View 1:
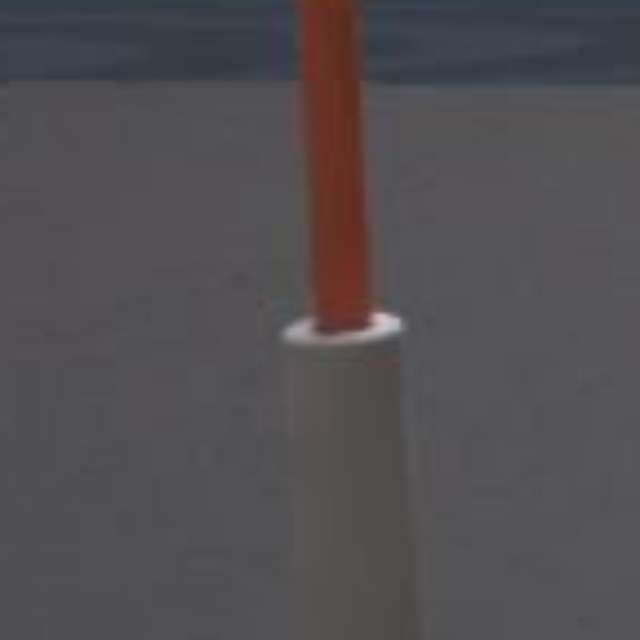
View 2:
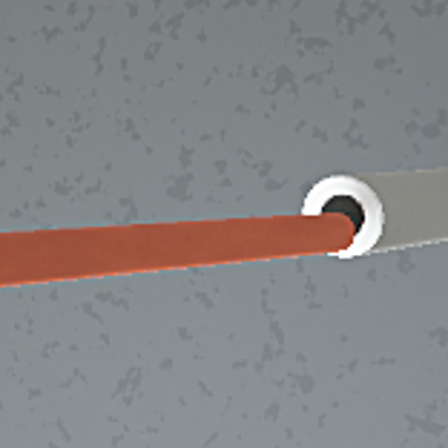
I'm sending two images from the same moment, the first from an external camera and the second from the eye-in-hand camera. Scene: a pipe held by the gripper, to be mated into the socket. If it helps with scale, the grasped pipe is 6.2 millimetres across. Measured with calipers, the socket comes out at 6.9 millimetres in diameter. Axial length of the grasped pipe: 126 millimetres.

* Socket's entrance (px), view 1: [342, 326]
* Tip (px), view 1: [343, 318]
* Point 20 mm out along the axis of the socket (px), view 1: [329, 142]
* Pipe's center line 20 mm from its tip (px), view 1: [333, 136]
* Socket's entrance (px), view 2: [341, 216]
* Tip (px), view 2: [335, 232]
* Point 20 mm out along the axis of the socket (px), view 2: [281, 223]
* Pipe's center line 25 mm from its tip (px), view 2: [257, 238]
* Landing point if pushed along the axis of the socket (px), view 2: [336, 232]
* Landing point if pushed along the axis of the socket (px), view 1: [343, 320]
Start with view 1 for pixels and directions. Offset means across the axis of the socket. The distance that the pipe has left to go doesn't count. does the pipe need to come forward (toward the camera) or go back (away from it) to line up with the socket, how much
forward, 3 mm
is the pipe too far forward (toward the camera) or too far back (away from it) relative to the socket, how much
too far back, 3 mm
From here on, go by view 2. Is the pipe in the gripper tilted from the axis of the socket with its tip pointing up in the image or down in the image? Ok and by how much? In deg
1° down
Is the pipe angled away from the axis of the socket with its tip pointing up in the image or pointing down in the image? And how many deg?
1° down
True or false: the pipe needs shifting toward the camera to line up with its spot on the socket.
True
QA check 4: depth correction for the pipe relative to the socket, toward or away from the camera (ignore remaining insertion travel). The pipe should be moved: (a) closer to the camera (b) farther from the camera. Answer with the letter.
a
